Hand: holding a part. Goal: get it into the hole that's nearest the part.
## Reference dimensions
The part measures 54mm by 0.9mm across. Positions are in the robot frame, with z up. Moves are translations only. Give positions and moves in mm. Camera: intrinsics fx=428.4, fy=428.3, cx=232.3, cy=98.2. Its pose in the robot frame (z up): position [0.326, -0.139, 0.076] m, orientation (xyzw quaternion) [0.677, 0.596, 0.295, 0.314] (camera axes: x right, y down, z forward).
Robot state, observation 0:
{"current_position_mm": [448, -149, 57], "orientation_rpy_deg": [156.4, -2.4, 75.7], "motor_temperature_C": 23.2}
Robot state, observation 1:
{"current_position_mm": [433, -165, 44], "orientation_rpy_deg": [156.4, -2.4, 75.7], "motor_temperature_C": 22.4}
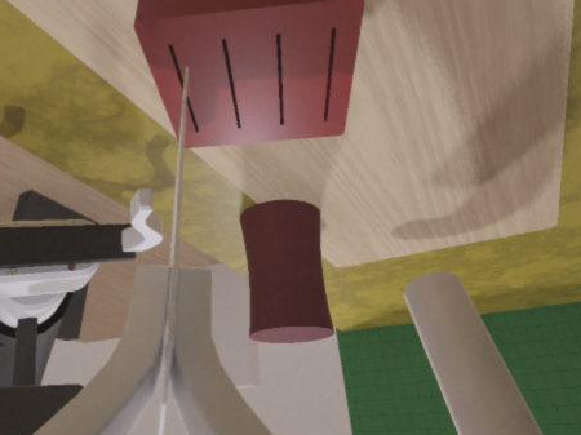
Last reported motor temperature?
22.4 C

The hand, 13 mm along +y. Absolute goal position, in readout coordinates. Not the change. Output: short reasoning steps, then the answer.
Now at [433, -165, 44]
Move by [0, 13, 0]
x: 433 + 0 = 433
y: -165 + 13 = -152
z: 44 + 0 = 44
Answer: [433, -152, 44]

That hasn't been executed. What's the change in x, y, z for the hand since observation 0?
[-15, -16, -13]
